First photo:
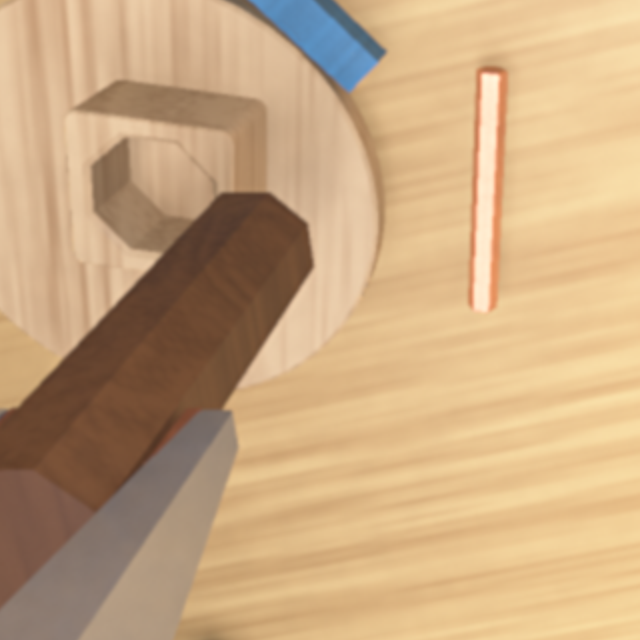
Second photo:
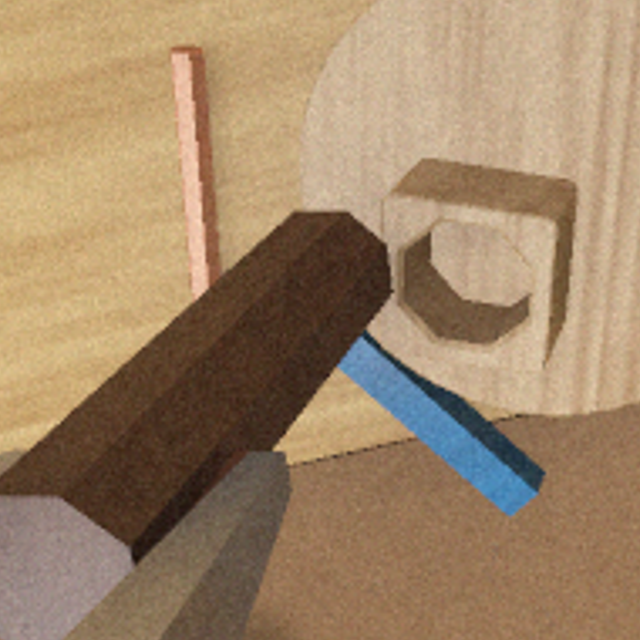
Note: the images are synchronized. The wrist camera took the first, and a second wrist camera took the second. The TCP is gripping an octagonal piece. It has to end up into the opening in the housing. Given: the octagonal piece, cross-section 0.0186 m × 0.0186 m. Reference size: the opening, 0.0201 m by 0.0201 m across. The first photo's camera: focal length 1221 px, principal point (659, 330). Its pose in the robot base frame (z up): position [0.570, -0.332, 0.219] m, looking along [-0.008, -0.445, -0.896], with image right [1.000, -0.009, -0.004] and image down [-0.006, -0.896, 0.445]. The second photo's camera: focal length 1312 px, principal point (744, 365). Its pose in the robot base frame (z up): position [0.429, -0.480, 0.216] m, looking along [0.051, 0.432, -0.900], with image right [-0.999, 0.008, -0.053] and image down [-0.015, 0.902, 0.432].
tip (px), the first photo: (254, 245)

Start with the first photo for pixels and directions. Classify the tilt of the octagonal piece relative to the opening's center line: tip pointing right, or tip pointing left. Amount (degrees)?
0°
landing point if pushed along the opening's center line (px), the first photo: (266, 230)
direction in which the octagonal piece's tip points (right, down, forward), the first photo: [0.00, -0.44, 0.90]
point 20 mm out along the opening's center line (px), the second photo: (431, 340)

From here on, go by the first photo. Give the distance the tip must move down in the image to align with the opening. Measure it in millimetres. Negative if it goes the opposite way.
-5.4
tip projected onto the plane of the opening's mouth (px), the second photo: (344, 252)
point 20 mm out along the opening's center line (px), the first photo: (101, 245)

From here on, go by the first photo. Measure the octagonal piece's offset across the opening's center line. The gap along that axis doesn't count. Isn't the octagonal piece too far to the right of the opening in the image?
Yes

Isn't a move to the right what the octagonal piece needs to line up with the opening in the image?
No
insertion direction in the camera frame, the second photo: [0.05, -0.43, 0.90]
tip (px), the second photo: (330, 268)
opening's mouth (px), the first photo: (150, 199)
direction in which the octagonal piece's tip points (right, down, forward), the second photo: [0.05, -0.43, 0.90]
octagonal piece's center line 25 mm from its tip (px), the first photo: (202, 311)
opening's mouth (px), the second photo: (465, 287)
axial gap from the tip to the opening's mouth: 6.8 mm

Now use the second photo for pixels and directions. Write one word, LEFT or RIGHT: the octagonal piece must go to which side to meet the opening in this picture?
RIGHT

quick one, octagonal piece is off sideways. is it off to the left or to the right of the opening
to the left
